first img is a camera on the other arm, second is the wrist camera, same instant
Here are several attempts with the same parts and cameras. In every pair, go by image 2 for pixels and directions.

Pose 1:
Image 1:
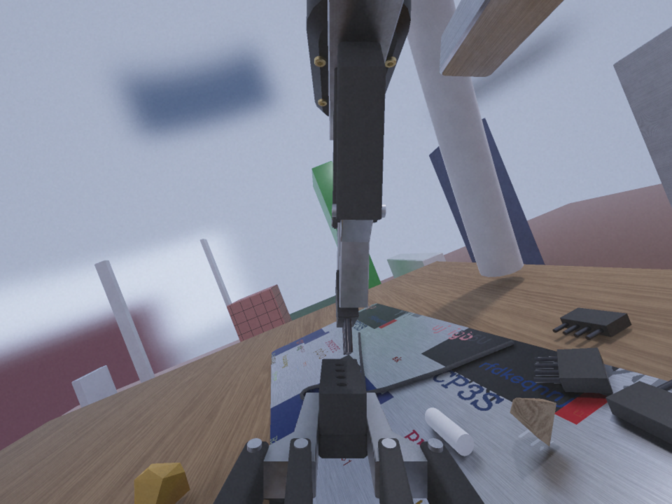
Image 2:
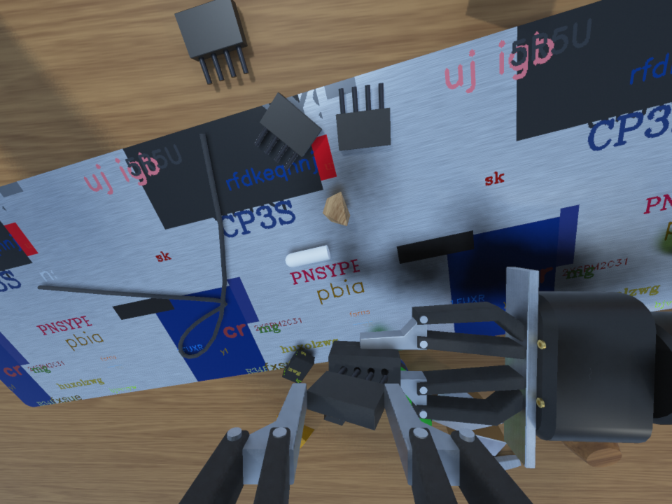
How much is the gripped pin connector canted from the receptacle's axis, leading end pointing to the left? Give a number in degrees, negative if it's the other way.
-18.2
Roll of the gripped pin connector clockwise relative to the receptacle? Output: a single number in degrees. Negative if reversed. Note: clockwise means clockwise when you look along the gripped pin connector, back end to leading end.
0.0
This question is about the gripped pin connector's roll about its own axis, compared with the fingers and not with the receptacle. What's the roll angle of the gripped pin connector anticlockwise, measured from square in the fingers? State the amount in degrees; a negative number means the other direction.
+0.4
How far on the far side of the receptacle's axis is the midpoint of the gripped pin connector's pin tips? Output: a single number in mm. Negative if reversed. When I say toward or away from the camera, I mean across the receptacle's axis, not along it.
-3.2
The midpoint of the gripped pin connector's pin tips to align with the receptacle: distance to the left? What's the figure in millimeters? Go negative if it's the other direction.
+0.2
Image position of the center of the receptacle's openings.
[364, 371]
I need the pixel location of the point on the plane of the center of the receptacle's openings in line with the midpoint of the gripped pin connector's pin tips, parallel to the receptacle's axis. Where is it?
[364, 366]

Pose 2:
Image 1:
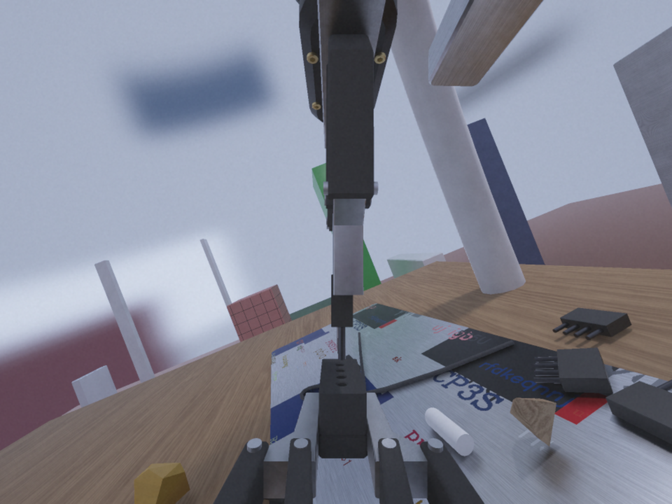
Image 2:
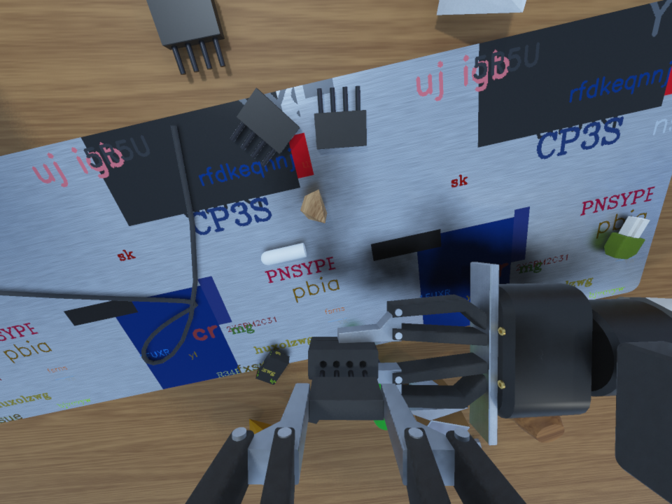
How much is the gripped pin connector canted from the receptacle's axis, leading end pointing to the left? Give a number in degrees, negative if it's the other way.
0.0
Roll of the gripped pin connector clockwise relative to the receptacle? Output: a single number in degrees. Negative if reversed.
0.0
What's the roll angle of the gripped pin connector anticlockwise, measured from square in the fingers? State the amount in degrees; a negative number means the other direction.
0.0
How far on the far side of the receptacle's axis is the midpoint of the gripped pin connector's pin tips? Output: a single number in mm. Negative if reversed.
0.0
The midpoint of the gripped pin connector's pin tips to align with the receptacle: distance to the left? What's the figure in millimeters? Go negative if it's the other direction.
0.0
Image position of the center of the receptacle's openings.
[343, 364]
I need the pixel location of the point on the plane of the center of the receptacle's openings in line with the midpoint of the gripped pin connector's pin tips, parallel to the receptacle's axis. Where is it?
[343, 364]

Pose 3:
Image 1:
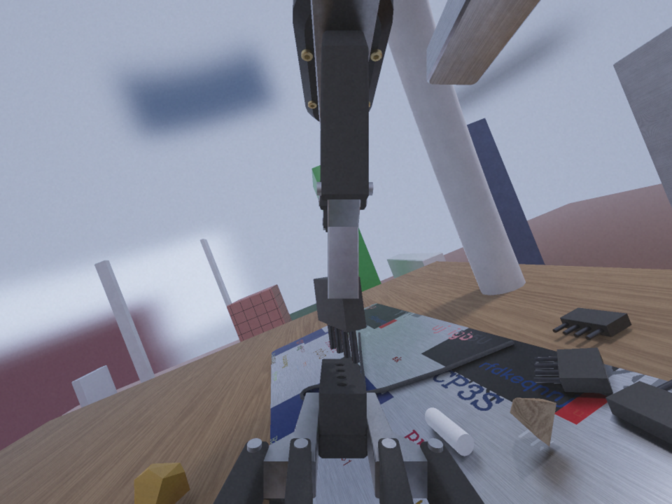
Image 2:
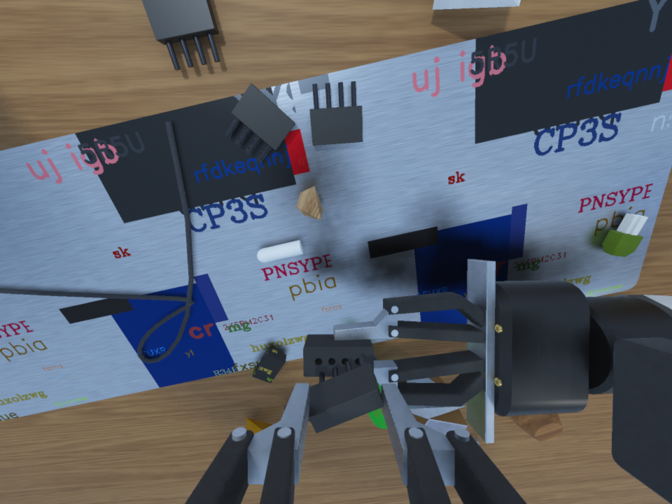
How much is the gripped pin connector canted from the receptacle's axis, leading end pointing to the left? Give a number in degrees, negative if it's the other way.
+1.9
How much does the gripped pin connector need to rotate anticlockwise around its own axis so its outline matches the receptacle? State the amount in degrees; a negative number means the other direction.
-22.5
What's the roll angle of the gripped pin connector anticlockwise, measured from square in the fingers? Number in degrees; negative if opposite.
+22.4
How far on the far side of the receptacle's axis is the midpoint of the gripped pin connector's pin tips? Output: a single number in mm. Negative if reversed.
-1.2
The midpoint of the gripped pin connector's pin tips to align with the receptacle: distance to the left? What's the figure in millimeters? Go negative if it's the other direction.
+1.6
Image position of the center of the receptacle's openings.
[338, 361]
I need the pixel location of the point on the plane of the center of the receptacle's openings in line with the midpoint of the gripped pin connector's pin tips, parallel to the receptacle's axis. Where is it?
[341, 359]

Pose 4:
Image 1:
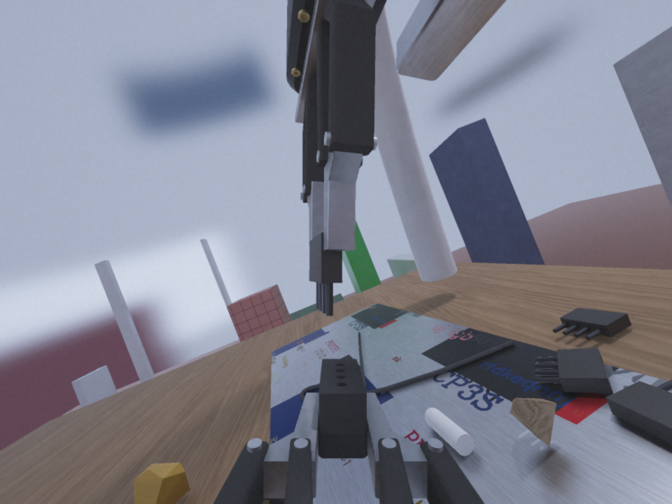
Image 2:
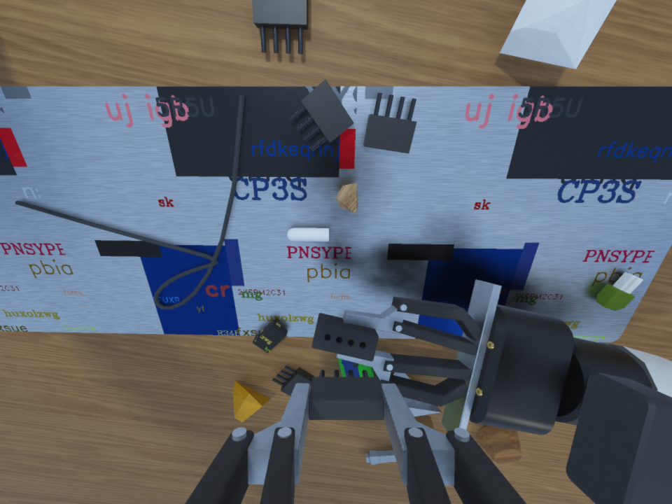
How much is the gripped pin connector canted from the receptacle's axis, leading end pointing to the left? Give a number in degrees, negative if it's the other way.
0.0
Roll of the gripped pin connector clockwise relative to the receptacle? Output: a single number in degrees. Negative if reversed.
-13.0
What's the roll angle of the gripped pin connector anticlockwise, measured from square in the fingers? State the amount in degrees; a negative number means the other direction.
0.0
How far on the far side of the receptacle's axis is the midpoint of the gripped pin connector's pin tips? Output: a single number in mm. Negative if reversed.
+7.4
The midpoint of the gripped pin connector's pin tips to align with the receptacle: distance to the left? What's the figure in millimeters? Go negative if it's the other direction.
-2.6
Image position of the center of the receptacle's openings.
[345, 341]
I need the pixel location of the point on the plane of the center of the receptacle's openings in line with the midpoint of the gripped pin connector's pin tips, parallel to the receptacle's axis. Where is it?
[342, 352]
